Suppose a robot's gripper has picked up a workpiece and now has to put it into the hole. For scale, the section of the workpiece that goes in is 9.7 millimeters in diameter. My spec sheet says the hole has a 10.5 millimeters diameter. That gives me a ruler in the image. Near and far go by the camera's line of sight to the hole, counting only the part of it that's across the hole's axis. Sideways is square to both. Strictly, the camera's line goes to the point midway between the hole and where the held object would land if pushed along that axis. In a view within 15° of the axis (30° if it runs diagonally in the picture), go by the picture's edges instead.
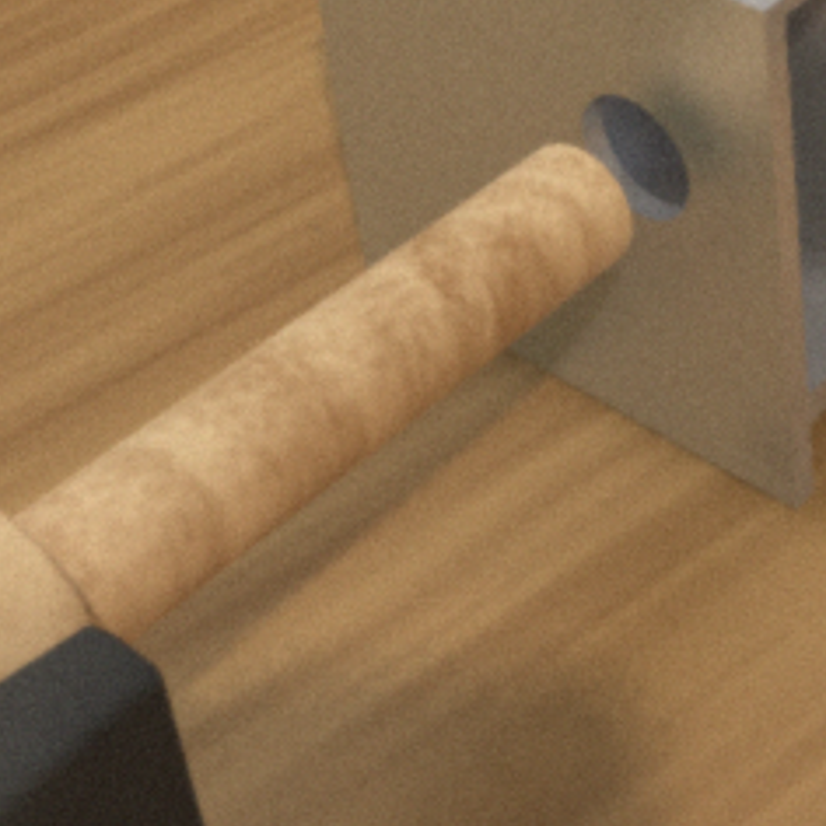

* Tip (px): (580, 202)
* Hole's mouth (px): (634, 157)
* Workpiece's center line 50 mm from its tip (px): (35, 607)
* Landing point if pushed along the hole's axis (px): (632, 164)
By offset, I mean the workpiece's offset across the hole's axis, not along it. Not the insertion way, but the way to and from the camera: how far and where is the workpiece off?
0.7 mm too far from the camera
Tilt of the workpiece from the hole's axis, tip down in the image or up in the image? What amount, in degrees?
0°
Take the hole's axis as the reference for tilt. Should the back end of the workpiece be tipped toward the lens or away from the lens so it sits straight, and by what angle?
Away from the lens, 9°
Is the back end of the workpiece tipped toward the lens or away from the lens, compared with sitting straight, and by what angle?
Toward the lens, 9°
